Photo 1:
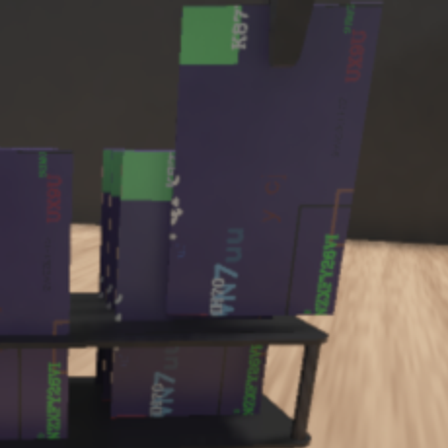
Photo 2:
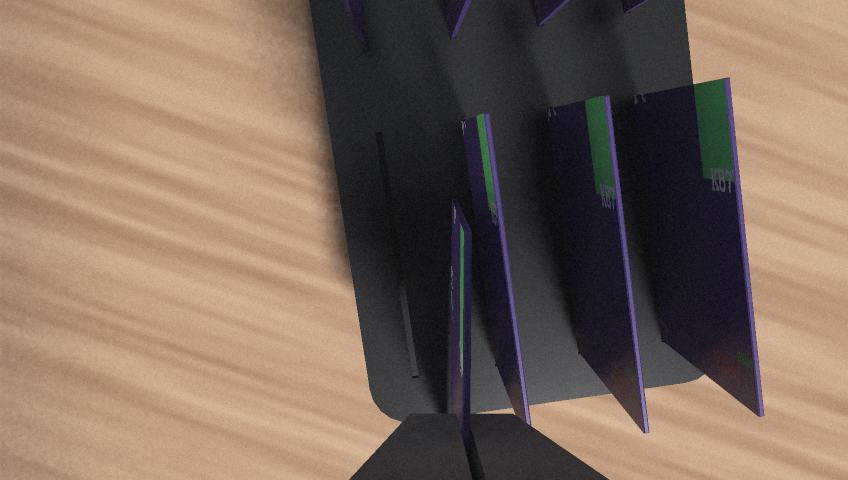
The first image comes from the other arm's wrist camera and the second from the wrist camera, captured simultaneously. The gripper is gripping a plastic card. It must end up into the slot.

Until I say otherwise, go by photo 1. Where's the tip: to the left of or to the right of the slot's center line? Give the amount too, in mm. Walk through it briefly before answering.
Tip at (249, 315), slot at (210, 332)
Gap along the axis ≈ 3.1 mm
Pushed straight in, it lands at (248, 324)
Its miss has a component of 36.5 px to the right
Scale that way ≈ 3.19 px/mm
Offset = 36.5 / 3.19 = 11.4 mm
Answer: Right, 11.4 mm

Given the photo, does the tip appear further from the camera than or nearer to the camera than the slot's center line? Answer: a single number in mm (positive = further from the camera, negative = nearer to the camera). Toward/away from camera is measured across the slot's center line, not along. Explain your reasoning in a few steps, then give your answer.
Tip at (249, 315), slot at (210, 332)
Gap along the axis ≈ 3.1 mm
Pushed straight in, it lands at (248, 324)
Its miss has a component of 10.3 px further from the camera
Scale that way ≈ 0.7 px/mm
Offset = 10.3 / 0.7 = 14.7 mm
Answer: 14.7

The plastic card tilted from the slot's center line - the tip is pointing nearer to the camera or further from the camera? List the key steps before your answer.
If it were straight, the plastic card would be seen about 78° from end-on
It's seen about 76° from end-on
Its rear end leans 78 - 76 = 2° nearer to the camera, so its tip points further from the camera
Answer: Further

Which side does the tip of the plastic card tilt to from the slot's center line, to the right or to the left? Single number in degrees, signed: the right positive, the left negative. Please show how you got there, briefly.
Tip at (249, 315)
50 mm back along its center line: (267, 147)
If it were straight, that would be at (269, 147)
The difference has a component of 2.9 px to the left
At about 3.48 px/mm, that's 2.9 / 3.48 = 0.8 mm
Its rear end leans asin(0.8 / 50) = 1° that way, so its tip points to the right
Answer: 1

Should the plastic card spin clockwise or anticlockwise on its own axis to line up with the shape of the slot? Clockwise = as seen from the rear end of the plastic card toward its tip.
Anticlockwise

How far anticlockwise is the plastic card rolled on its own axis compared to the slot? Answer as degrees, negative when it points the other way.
-8

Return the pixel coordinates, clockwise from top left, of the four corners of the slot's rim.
(127, 332), (290, 331), (292, 332), (128, 333)

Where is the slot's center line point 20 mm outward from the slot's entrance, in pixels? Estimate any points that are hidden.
(217, 266)

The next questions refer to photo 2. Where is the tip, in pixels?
(453, 323)

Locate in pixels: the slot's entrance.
(397, 257)

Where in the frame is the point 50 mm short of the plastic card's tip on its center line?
(458, 384)

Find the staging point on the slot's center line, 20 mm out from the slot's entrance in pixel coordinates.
(395, 271)

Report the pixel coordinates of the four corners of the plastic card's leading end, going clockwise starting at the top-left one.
(451, 204), (456, 204), (454, 439), (450, 439)

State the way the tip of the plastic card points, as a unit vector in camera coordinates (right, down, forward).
[0.02, -0.09, 1.00]

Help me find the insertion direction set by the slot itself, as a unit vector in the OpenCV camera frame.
[-0.01, -0.11, 0.99]

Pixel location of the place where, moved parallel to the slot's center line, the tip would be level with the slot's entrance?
(452, 320)

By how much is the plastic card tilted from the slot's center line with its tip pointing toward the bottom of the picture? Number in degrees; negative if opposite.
1
